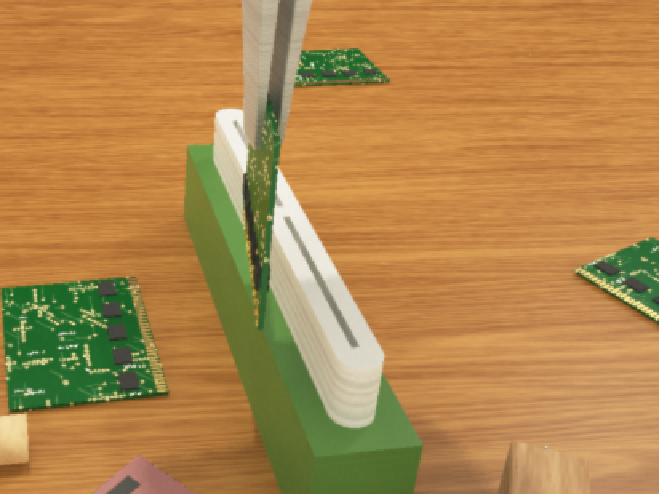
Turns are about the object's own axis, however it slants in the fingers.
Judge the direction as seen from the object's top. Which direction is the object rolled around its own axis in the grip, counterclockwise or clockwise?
clockwise

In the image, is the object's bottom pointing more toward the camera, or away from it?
away

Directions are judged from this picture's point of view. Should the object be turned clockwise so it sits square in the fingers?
no

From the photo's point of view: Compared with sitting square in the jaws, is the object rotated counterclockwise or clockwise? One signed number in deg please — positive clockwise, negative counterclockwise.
16
